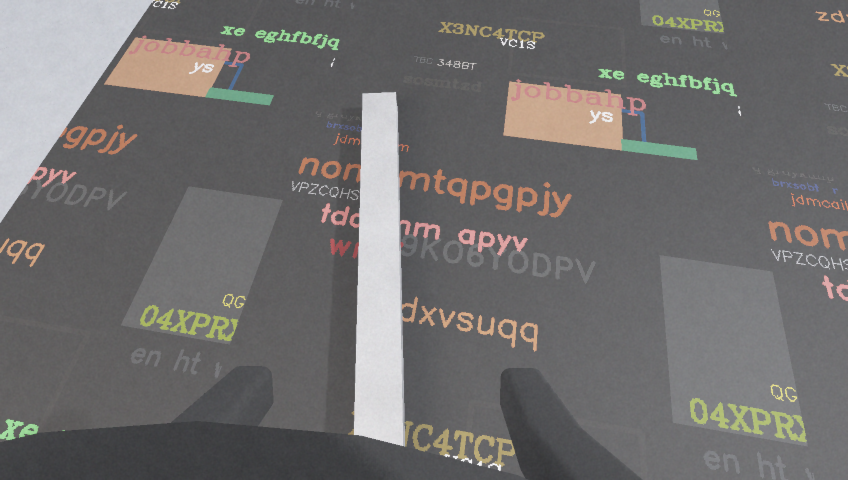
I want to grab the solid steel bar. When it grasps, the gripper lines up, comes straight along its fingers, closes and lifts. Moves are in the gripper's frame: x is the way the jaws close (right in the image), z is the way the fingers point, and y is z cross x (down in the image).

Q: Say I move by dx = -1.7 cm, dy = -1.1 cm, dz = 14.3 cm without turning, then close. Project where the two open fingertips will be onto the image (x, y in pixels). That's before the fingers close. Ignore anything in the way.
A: (332, 244) and (428, 244)

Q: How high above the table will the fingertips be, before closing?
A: 0.9 cm

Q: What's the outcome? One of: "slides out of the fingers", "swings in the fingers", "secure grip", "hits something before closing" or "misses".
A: secure grip
